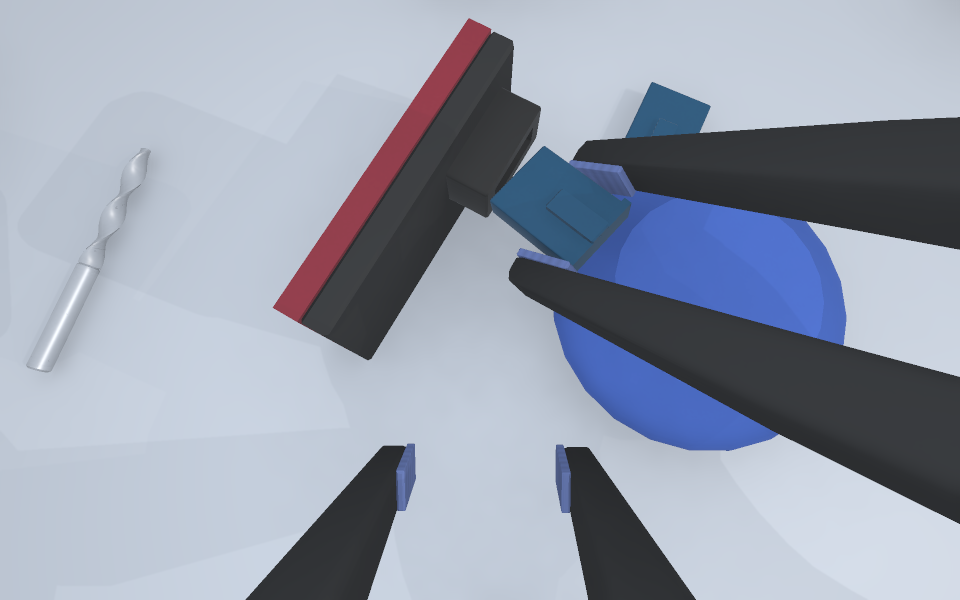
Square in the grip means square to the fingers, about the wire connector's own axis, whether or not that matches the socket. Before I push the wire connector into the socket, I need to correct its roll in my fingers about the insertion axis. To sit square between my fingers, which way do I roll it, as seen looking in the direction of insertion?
Counterclockwise
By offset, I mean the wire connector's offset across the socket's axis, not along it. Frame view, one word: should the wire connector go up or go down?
up
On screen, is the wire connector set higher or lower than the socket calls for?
lower
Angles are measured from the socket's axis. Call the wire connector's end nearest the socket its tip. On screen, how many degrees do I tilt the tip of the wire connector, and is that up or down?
9°, down
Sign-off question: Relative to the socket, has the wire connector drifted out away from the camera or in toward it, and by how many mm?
In toward the camera, 5.0 mm
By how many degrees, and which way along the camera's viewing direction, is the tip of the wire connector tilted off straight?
14° away from the camera
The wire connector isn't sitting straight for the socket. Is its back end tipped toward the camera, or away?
Toward
